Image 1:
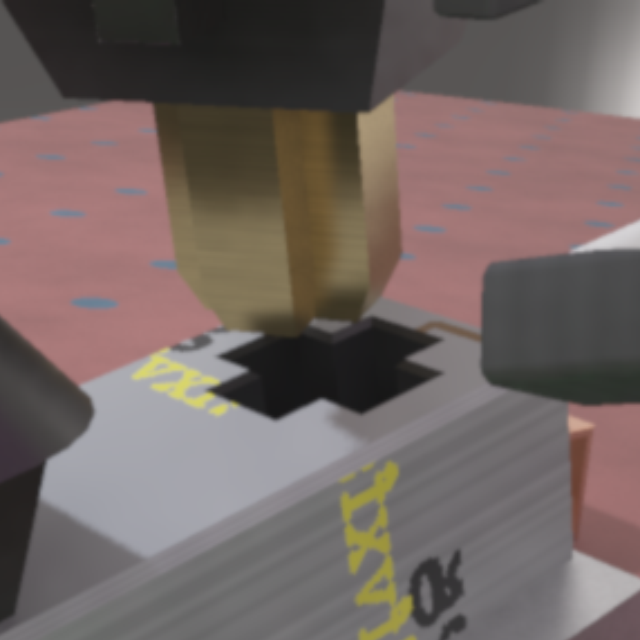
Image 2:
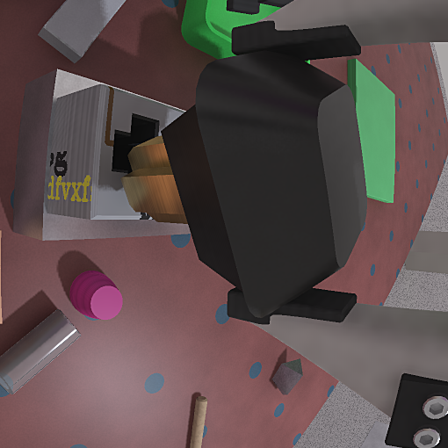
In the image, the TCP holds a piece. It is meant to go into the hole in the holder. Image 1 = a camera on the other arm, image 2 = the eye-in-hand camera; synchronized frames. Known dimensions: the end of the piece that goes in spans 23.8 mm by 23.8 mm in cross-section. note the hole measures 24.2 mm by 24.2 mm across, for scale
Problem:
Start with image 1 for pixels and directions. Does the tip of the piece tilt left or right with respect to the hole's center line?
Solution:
left
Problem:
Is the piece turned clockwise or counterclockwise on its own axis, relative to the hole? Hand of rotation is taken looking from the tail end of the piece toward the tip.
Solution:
counterclockwise
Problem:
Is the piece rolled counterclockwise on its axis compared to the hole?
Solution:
yes
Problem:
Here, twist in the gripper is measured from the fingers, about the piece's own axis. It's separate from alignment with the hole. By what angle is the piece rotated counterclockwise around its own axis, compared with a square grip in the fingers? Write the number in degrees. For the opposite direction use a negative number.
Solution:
22
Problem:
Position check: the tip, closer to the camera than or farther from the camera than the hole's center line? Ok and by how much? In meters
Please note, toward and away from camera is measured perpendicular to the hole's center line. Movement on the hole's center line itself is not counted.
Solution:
farther, 0.0081 m
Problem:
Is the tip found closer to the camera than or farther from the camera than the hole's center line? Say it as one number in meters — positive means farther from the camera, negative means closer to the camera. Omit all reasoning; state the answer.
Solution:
0.0081
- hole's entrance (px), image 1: [326, 364]
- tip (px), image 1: [294, 302]
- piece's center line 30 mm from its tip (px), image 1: [266, 34]
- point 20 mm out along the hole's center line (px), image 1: [304, 192]
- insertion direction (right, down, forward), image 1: [0.08, 0.83, 0.55]
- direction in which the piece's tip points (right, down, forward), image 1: [0.04, 0.83, 0.55]
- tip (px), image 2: [146, 179]
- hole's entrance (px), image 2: [143, 155]
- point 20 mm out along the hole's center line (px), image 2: [190, 152]
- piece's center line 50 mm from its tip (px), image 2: [295, 173]
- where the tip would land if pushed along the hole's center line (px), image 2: [135, 179]
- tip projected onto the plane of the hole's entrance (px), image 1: [299, 340]
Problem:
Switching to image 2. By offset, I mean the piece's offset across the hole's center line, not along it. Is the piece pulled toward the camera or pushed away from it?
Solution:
pulled
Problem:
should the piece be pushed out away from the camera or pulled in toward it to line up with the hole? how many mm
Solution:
pushed out away from the camera, 3.7 mm
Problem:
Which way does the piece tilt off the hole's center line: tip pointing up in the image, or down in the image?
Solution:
down
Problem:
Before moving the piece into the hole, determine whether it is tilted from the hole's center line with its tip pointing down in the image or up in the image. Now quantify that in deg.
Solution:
down, 2 degrees
